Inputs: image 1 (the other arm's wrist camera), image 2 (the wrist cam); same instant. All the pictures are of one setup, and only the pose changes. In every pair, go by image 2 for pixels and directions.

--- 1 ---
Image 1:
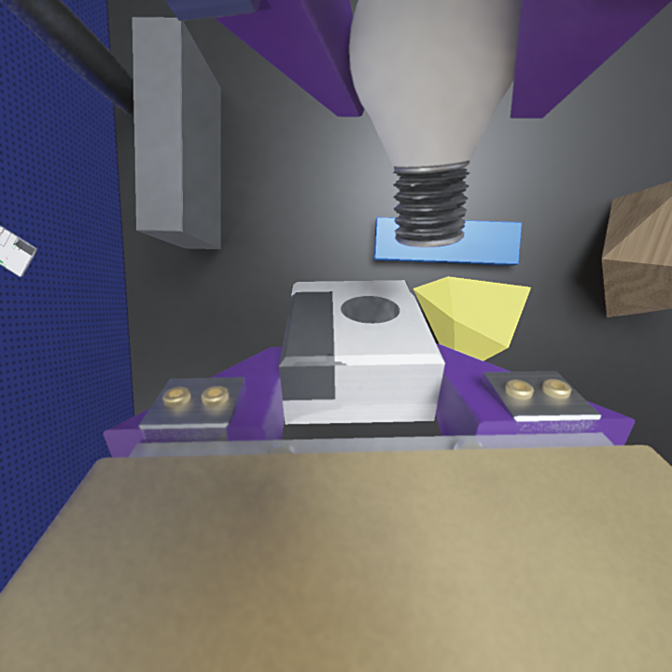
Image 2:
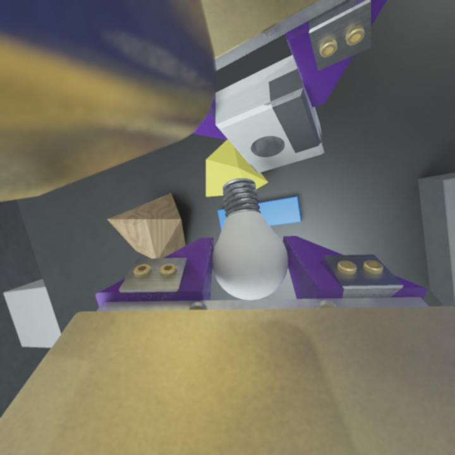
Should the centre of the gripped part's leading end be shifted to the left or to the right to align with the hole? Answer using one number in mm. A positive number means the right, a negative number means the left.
15.6
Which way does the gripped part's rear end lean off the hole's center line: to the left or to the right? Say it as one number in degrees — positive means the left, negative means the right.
-6
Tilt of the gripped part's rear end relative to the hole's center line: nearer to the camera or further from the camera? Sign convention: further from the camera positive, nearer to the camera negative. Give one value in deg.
1
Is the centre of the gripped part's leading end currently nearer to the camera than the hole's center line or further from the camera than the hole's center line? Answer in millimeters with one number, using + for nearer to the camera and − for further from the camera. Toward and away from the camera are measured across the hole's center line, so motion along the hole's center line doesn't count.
6.3

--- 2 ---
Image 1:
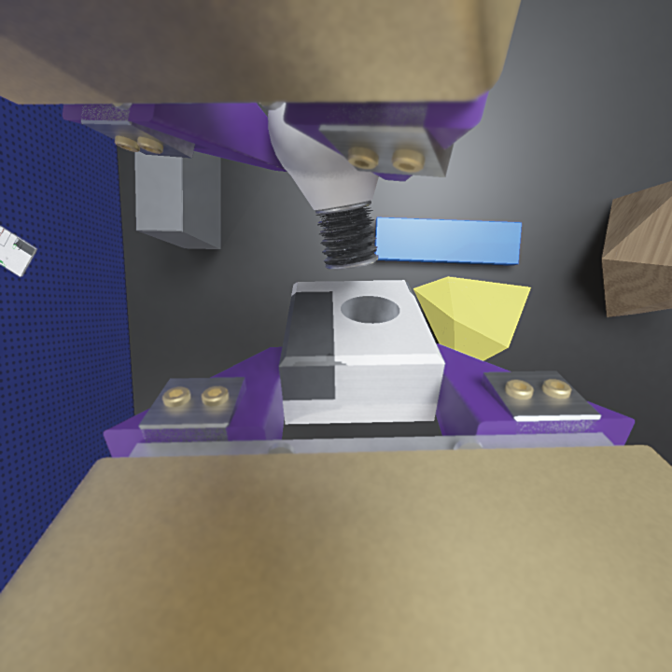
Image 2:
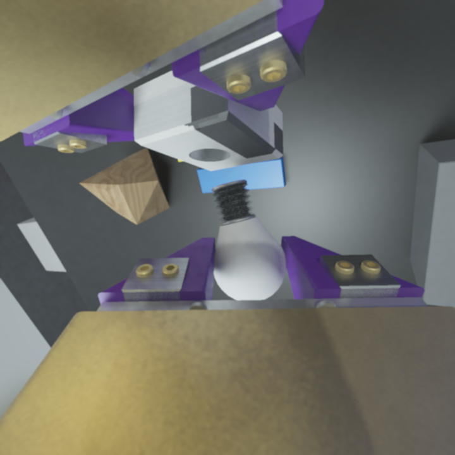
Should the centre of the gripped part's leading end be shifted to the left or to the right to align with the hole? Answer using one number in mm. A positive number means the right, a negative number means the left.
-8.1
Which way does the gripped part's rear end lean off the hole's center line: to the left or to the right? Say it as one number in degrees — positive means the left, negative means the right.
-13
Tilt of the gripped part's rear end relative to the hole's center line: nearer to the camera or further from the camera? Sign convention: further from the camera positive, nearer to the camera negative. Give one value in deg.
4
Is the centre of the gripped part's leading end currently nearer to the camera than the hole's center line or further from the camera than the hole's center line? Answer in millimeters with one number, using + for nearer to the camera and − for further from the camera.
-2.7

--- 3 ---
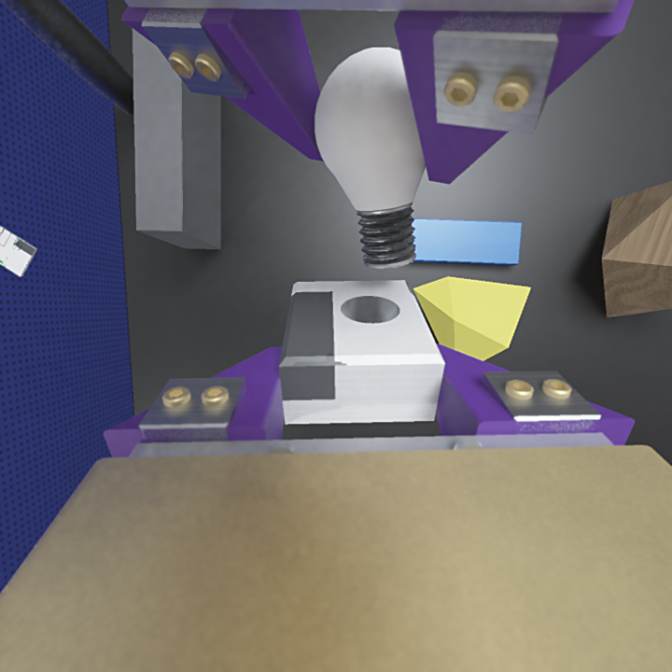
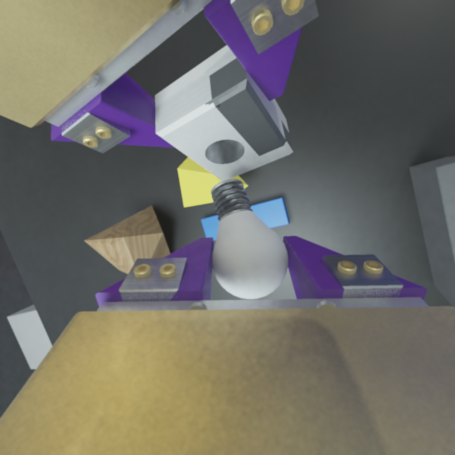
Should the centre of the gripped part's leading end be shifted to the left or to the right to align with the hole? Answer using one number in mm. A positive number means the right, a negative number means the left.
1.1
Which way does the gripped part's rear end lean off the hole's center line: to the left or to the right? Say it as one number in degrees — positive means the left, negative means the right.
-10
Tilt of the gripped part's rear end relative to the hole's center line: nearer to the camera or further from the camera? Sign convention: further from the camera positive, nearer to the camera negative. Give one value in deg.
0
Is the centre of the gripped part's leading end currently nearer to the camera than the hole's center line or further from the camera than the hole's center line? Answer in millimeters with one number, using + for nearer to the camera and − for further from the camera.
-12.1

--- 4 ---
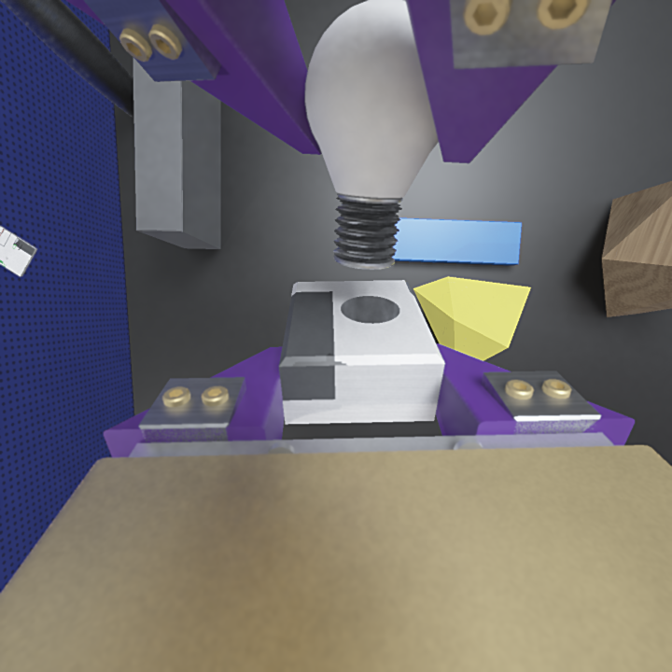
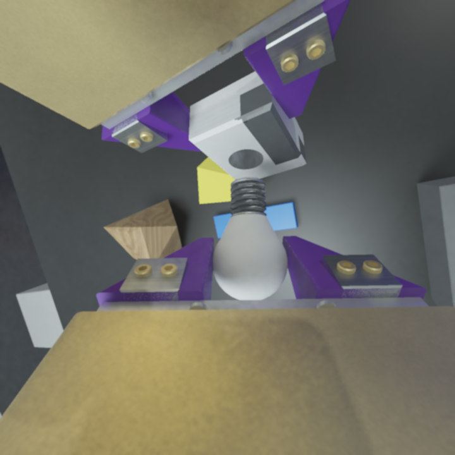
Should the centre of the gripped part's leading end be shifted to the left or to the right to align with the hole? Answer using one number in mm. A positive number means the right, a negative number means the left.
-0.3
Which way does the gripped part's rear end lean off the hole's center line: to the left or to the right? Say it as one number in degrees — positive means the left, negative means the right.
1
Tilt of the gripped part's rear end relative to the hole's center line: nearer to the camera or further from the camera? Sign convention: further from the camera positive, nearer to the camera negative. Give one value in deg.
7
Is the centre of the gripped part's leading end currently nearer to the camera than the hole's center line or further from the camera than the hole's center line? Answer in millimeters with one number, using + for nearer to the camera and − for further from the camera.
6.2
